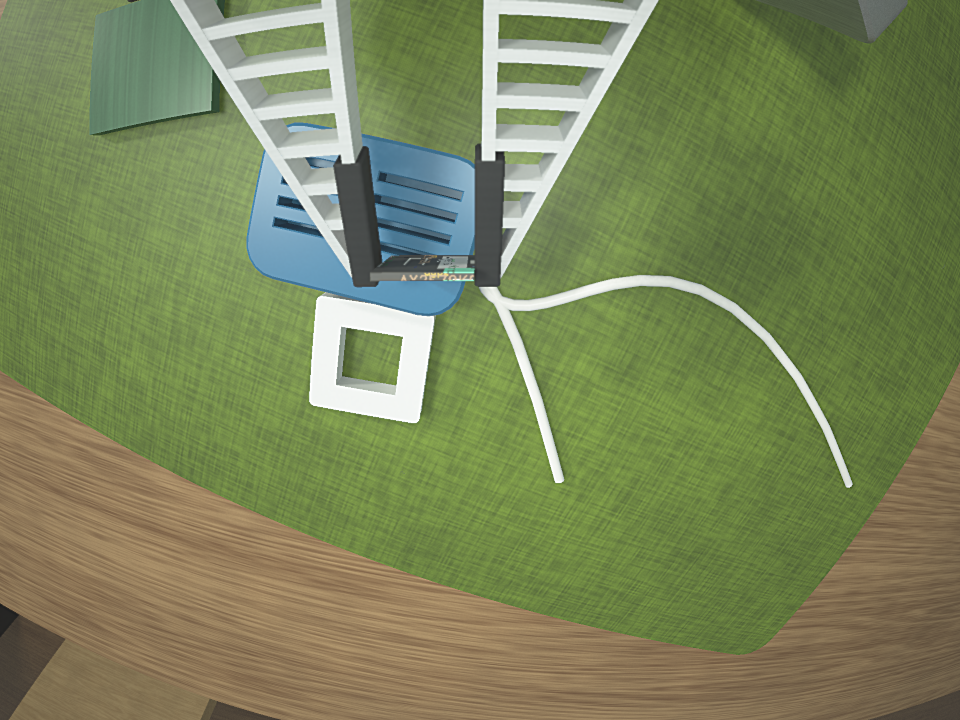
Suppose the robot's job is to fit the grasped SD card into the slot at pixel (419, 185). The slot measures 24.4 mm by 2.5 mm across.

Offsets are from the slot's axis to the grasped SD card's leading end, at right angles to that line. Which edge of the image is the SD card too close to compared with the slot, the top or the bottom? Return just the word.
bottom
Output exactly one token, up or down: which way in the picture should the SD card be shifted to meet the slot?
up
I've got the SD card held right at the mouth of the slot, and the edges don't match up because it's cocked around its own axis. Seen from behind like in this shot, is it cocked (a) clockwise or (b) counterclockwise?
b
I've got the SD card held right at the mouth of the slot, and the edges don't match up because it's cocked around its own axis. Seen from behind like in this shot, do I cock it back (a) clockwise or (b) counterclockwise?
a
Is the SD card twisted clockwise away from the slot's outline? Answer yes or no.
No
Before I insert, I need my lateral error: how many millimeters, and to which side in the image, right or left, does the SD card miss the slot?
3 mm, right
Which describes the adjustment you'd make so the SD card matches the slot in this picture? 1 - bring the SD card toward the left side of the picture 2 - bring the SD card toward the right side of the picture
1
